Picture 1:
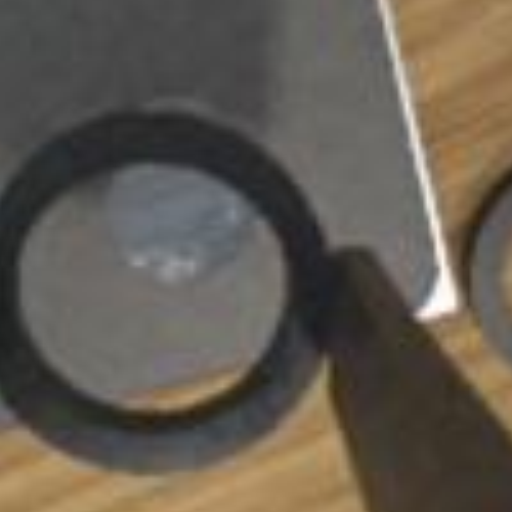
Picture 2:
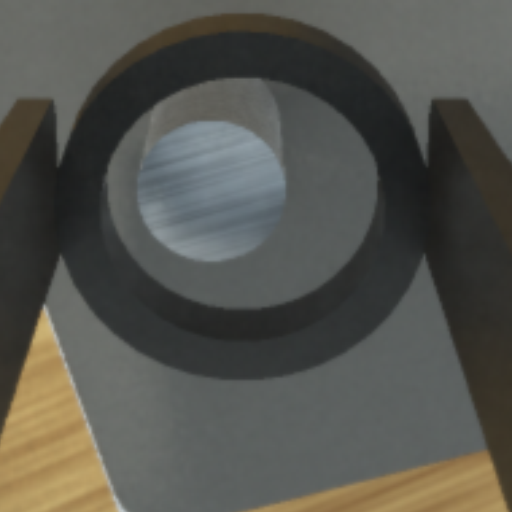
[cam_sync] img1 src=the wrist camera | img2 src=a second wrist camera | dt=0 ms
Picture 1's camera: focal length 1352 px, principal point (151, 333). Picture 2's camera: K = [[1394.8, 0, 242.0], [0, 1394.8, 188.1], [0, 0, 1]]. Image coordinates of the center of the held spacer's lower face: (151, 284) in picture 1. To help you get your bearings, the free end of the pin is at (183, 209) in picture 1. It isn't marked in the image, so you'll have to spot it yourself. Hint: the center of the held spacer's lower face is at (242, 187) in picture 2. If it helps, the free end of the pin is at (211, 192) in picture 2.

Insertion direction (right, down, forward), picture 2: [0.00, -0.32, 0.95]
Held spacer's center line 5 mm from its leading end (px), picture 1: (151, 299)
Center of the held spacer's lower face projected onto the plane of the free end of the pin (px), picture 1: (151, 252)
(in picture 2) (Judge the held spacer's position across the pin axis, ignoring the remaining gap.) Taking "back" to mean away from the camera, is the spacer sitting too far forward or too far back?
too far forward
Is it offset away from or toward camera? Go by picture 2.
Toward
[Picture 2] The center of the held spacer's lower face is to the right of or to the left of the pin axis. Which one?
Right
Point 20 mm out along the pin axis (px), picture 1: (188, 266)
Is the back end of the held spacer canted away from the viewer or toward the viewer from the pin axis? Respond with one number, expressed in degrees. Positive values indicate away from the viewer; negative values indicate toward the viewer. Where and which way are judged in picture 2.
+2
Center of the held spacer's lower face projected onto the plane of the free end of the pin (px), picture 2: (242, 150)
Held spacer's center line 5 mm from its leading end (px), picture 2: (242, 208)
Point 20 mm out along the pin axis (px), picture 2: (206, 269)
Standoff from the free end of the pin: 11.2 mm
